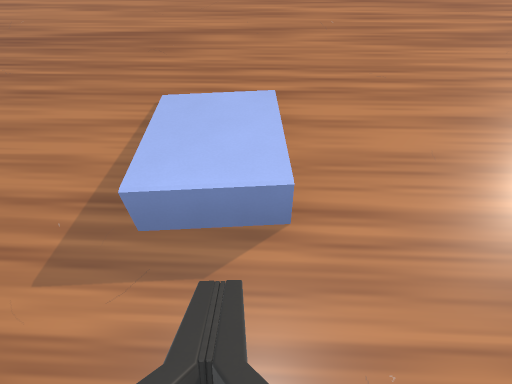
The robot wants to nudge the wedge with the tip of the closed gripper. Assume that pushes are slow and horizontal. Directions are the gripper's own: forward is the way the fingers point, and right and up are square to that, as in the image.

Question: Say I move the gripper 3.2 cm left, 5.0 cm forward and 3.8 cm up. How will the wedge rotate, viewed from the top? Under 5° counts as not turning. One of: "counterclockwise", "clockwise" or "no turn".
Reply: clockwise
